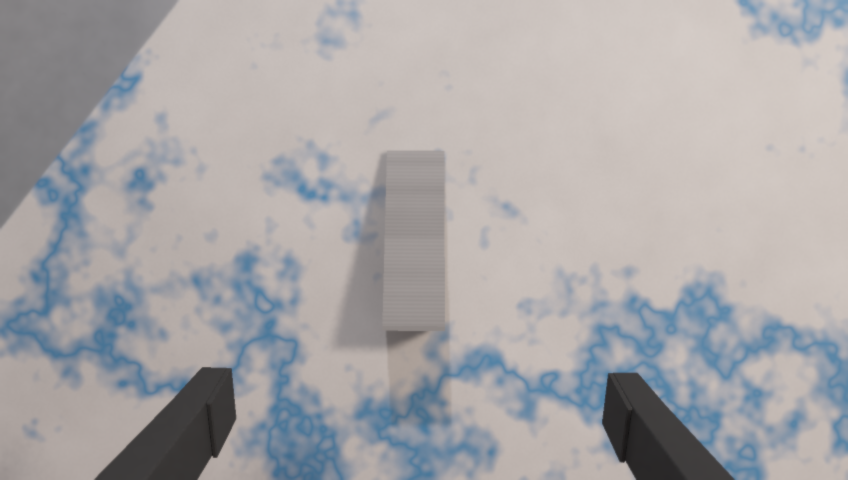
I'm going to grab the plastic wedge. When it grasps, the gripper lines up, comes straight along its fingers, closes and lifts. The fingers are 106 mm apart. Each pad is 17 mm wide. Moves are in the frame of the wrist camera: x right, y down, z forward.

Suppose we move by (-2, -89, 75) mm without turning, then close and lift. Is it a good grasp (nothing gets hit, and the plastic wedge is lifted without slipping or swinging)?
No

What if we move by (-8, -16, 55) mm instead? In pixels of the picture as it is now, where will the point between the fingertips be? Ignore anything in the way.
(398, 315)

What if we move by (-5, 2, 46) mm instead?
(406, 369)

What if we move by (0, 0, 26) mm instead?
(420, 375)
